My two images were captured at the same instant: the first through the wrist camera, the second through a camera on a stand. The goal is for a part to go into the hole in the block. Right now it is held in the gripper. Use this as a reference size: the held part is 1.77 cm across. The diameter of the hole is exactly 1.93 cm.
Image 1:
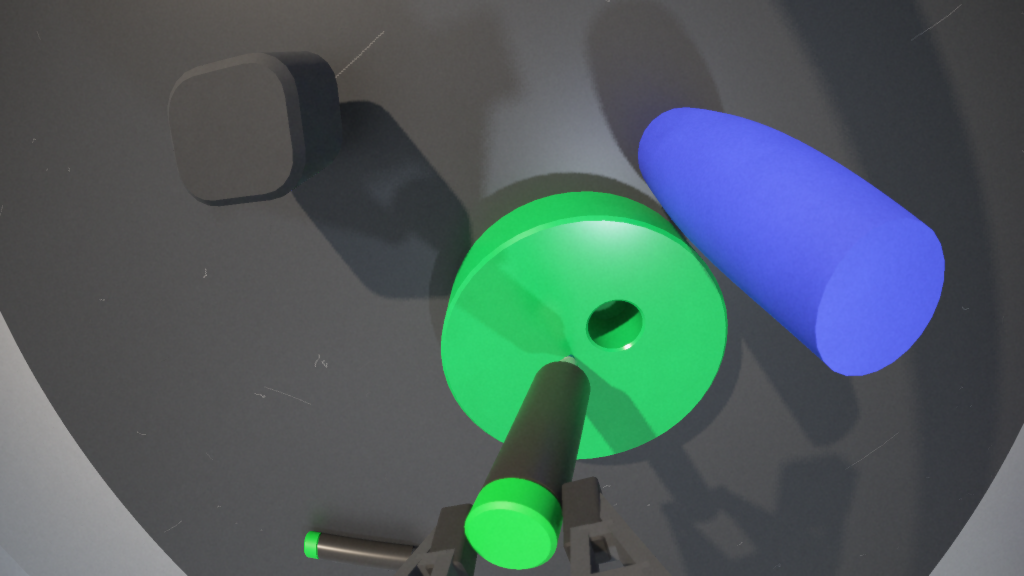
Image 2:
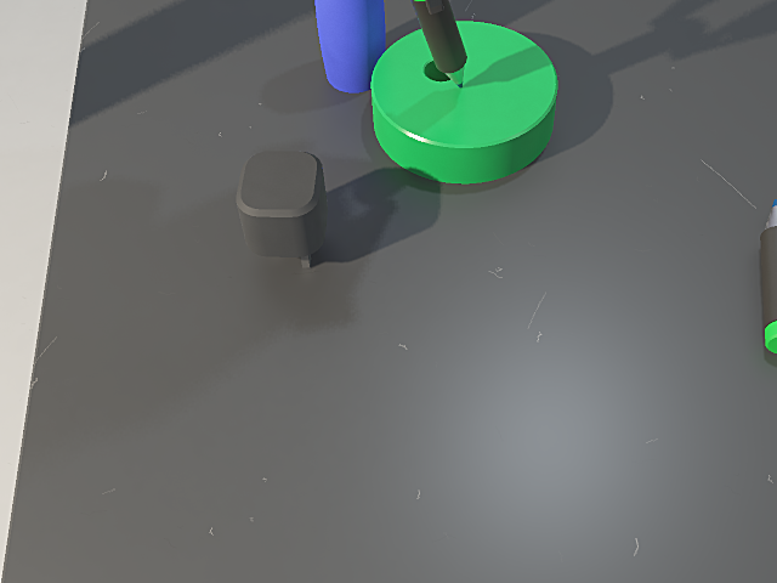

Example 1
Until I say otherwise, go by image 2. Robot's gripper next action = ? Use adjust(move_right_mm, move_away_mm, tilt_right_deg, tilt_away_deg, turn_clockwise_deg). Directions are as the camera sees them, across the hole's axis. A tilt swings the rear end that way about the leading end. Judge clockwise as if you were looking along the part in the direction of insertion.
adjust(-11.1, 15.3, 13, 13, 0)
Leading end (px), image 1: (571, 356)
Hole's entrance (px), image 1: (615, 326)
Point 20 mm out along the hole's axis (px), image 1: (627, 359)
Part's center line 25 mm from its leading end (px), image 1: (561, 387)
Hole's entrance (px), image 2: (441, 69)
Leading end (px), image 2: (460, 87)
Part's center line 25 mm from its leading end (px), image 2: (451, 60)
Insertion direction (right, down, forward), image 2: [0.04, 0.60, 0.80]
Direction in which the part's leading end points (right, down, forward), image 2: [0.27, 0.40, 0.88]
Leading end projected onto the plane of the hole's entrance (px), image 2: (460, 87)
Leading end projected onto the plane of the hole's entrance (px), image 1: (571, 356)
